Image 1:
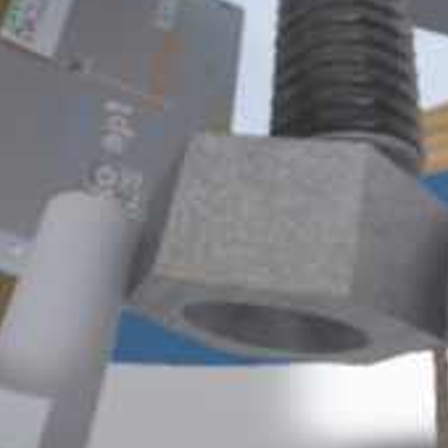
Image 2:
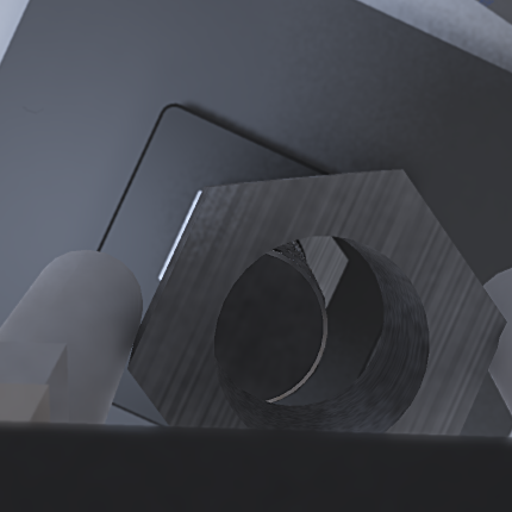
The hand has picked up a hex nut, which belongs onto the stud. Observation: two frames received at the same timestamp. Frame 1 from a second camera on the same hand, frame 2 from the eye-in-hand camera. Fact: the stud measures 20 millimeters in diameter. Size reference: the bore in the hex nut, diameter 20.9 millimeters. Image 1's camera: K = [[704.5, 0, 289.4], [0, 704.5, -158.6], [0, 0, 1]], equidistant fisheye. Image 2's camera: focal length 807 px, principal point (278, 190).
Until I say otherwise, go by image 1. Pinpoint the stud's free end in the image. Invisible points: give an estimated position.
(346, 179)

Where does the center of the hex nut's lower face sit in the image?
(298, 200)

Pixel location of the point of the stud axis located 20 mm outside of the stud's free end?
(345, 336)

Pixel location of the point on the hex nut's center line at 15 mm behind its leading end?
(278, 314)

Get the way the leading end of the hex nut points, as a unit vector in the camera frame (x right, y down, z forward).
[0.15, -0.58, 0.80]

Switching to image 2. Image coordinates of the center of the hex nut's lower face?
(296, 316)

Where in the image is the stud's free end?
(247, 327)

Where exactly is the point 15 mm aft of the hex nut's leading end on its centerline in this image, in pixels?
(319, 341)

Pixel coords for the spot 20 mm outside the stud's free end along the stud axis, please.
(242, 367)

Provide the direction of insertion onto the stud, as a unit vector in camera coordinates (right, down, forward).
[-0.02, -0.02, 1.00]

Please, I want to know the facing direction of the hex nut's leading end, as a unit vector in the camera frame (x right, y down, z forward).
[-0.13, -0.01, 0.99]

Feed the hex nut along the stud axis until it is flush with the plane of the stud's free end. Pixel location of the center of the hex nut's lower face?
(295, 313)

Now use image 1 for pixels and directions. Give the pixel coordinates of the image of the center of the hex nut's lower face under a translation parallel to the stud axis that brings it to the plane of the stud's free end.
(298, 185)

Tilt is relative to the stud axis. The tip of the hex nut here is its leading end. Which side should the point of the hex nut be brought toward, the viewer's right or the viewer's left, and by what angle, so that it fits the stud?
The viewer's left, 6°
